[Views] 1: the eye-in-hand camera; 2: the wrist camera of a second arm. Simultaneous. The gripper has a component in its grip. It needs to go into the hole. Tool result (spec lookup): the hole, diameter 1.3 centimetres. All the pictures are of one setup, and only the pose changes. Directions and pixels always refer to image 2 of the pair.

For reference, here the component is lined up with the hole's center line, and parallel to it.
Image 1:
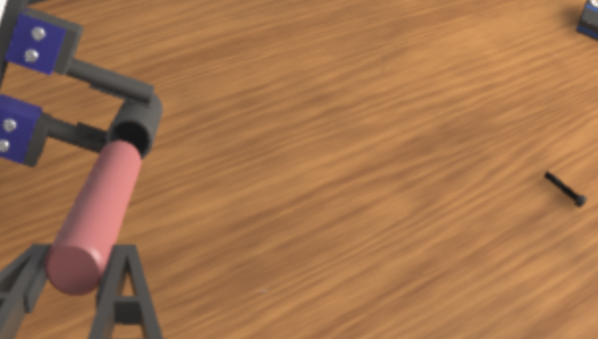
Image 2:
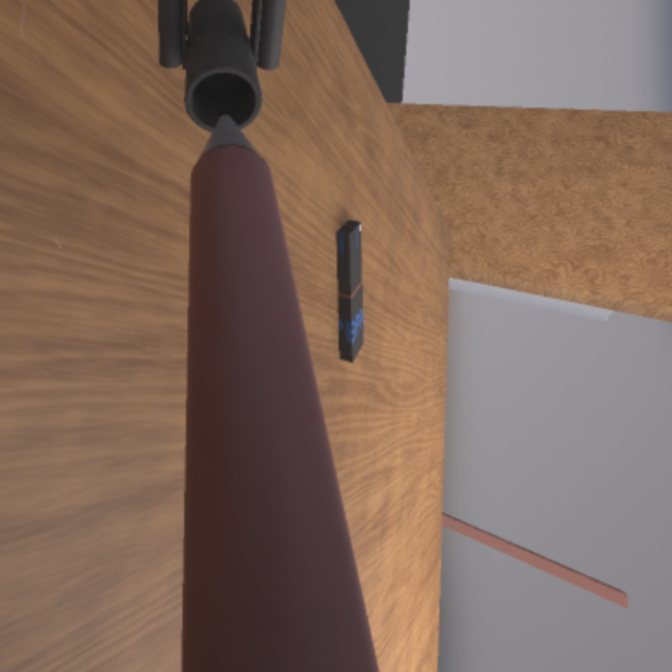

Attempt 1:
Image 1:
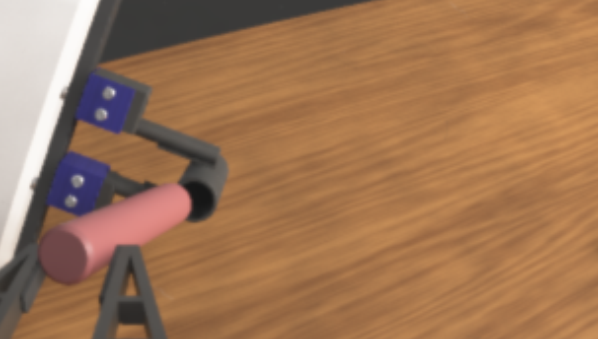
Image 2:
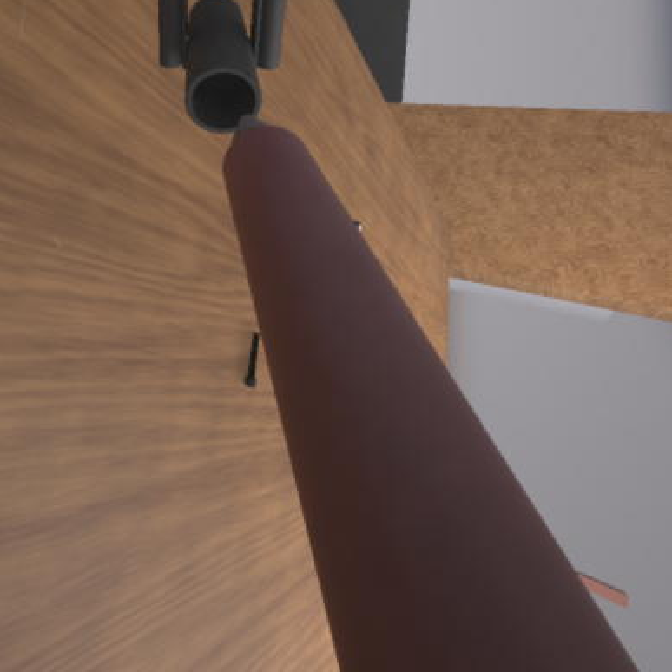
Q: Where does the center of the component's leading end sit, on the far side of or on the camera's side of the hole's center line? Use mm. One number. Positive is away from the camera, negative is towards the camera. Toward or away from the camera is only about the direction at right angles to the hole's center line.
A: -2

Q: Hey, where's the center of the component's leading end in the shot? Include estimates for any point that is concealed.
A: [246, 120]

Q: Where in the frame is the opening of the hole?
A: [223, 101]

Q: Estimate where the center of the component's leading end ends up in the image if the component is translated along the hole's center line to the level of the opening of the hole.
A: [241, 89]

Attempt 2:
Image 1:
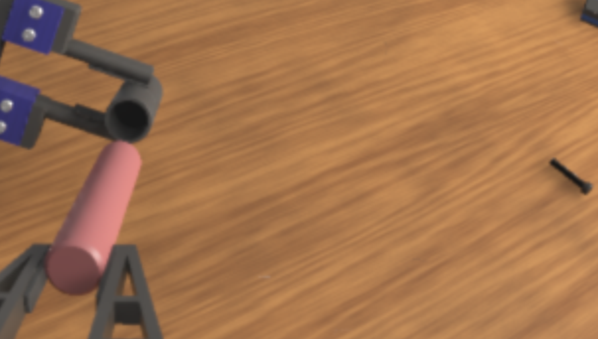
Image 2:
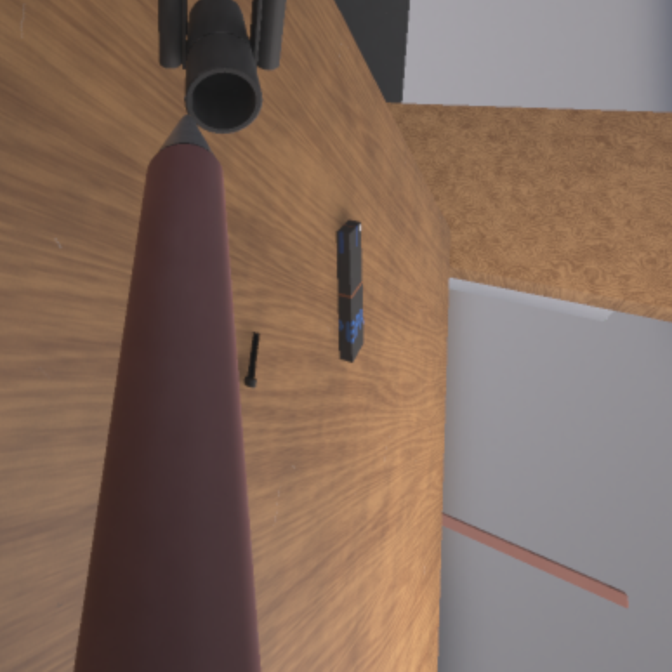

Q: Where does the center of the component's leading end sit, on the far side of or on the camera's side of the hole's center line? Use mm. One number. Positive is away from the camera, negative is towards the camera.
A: +2

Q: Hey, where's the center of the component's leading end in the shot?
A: [186, 120]

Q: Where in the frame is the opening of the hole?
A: [223, 101]

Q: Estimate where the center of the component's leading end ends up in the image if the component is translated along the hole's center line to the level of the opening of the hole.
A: [187, 111]

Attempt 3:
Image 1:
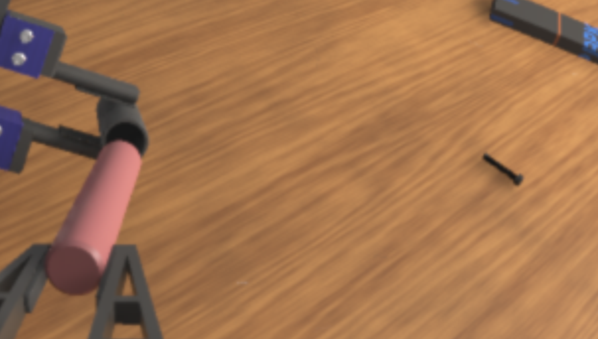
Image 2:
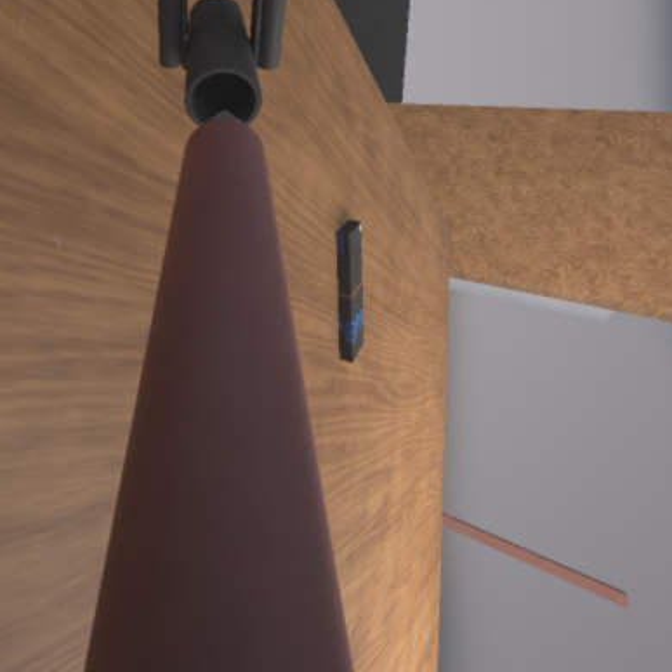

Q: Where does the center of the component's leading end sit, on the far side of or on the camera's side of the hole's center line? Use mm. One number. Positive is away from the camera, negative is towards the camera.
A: 0

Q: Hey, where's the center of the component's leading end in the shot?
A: [224, 116]

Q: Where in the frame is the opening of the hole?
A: [223, 101]

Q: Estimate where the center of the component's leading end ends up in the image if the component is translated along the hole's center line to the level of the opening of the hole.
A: [223, 101]
